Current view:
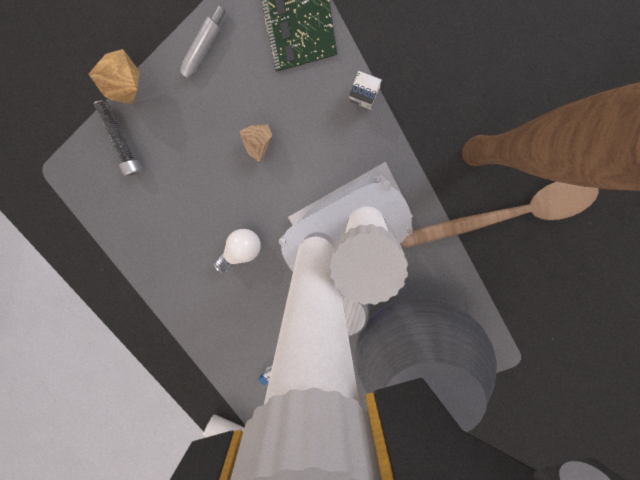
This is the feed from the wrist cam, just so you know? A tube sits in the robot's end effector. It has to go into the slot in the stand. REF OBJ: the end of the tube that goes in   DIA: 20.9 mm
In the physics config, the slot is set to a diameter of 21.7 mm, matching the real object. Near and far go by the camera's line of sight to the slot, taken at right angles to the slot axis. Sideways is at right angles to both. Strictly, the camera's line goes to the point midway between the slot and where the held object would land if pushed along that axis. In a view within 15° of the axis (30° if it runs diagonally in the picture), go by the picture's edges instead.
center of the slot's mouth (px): (318, 249)
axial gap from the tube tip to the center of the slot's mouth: 8.2 mm
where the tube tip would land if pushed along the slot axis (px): (318, 249)
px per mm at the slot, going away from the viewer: 1.5
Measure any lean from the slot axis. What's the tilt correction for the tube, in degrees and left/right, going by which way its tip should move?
8° right
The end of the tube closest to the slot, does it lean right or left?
It leans left.
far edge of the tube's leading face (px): (309, 267)
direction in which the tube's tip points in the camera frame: [-0.01, -0.30, 0.95]
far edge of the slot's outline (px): (310, 264)
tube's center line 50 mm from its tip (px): (314, 296)
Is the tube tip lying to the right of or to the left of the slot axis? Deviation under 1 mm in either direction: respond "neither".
neither
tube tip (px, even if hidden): (315, 253)
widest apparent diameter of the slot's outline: 36 px
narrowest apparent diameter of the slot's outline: 33 px
